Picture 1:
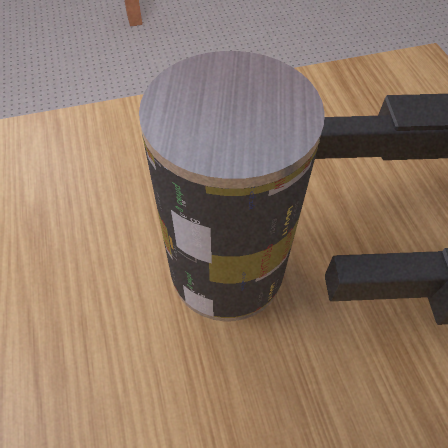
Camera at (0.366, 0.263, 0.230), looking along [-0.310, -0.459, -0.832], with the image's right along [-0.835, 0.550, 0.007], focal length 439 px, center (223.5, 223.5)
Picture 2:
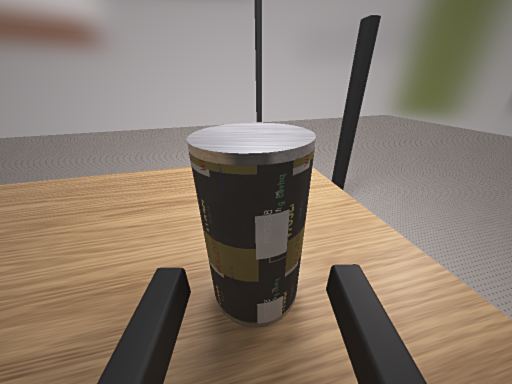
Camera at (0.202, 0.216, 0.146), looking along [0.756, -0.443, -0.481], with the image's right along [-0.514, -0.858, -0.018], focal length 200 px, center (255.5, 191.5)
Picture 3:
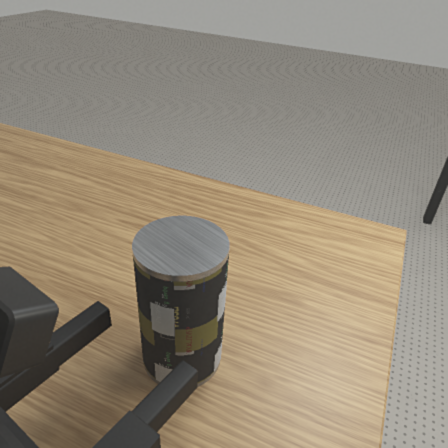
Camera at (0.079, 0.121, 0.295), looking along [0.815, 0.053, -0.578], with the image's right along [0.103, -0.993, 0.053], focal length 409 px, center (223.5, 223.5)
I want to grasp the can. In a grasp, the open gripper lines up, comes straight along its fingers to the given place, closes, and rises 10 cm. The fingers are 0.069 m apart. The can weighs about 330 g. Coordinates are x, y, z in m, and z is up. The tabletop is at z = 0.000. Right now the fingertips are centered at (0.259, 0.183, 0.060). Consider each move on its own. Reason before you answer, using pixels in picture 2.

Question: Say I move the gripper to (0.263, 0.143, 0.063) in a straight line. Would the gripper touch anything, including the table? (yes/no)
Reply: Path of the gripper's tip: (258, 279) to (312, 240)
Height above the table: 0.060 m to 0.063 m
After 0.022 m, a finger hits the can at (224, 247).
Answer: yes

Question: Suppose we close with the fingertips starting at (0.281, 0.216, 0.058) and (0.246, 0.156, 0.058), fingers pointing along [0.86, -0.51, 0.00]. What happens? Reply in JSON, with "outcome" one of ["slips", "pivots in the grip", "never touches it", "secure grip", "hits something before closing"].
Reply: Open fingertips: (180, 279) and (315, 276)
Their height above the table: 0.058 m
Way in: clear.
Between the pads: nothing. They close 0.006 m short of it.
Answer: {"outcome": "never touches it"}
